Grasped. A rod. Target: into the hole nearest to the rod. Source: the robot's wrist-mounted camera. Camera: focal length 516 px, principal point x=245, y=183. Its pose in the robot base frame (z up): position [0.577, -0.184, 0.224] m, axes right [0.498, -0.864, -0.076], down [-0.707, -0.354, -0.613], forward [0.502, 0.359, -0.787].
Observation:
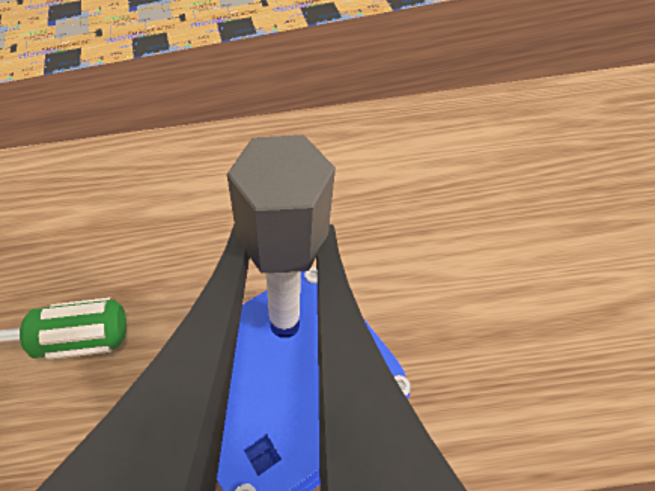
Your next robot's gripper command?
It's lined up and straight, so guide it straight in.
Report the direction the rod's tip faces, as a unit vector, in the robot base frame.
[0.00, 0.01, -1.00]
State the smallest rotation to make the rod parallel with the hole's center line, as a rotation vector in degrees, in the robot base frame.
[0, 0, 0]
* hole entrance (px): x=284, y=323
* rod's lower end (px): x=284, y=314
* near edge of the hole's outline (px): x=285, y=338
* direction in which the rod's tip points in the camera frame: [0.07, 0.61, 0.79]
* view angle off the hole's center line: 22.7°
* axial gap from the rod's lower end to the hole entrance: 8.8 mm
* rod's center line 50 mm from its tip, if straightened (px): x=281, y=240
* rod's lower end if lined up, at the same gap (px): x=284, y=314
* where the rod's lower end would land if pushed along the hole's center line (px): x=284, y=324
